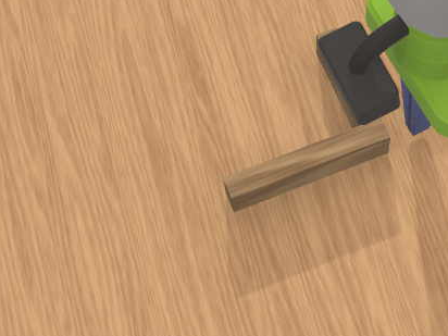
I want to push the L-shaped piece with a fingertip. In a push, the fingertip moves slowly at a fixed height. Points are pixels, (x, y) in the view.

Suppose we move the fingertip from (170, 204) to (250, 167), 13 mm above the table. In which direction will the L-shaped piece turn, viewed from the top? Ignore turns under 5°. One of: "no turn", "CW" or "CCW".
no turn
